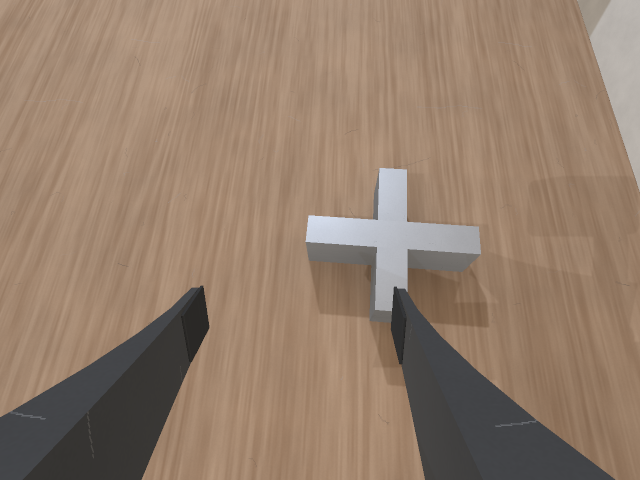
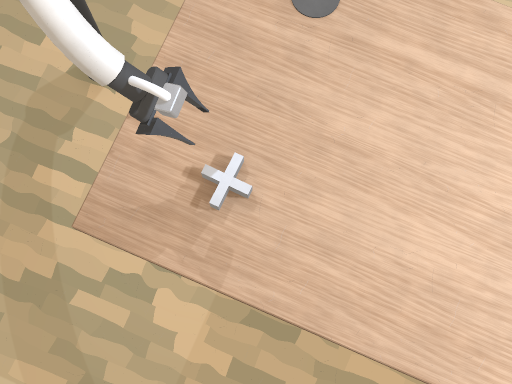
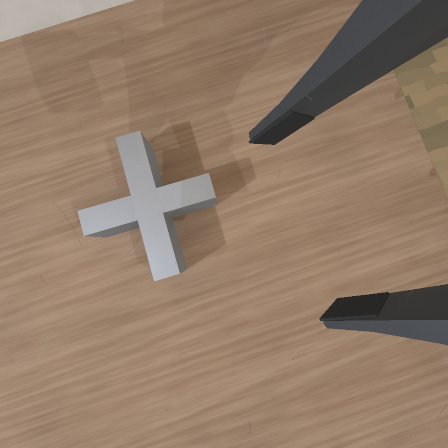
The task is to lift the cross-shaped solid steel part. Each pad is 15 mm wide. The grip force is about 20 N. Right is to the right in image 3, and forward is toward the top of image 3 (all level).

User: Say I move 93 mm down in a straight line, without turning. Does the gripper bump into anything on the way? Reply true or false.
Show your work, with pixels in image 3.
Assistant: Path of the gripper's tip: [294, 223] to [257, 235]
Height above the table: 116 mm to 23 mm
Nothing is in the way.
Answer: false
